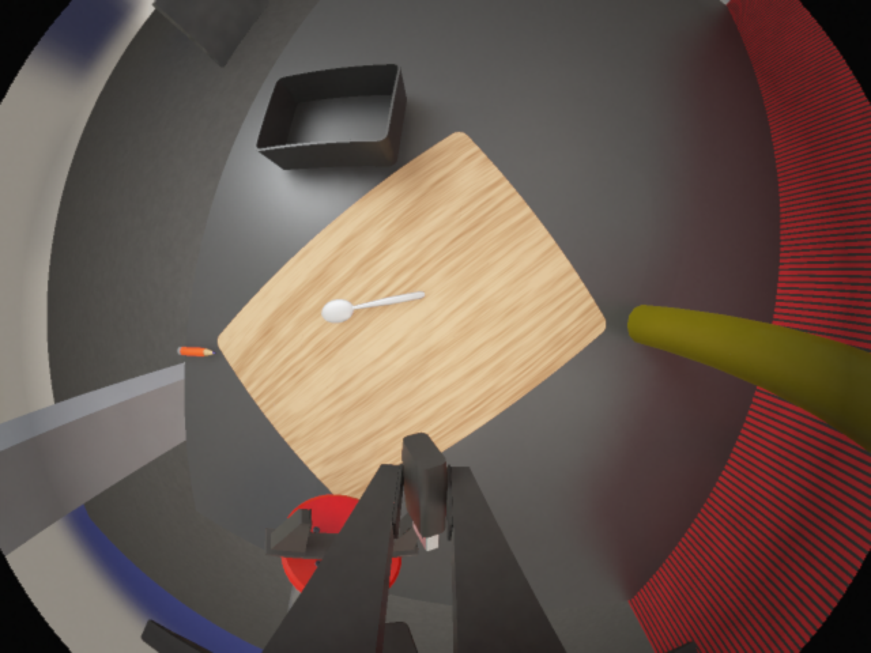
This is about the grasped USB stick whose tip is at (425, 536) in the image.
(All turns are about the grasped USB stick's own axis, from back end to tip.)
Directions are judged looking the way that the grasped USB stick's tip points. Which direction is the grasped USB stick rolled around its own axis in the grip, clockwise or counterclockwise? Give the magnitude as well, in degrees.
26° counterclockwise

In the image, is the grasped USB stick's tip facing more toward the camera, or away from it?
away

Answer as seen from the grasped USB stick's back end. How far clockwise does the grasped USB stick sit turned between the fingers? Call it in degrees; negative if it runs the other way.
-26
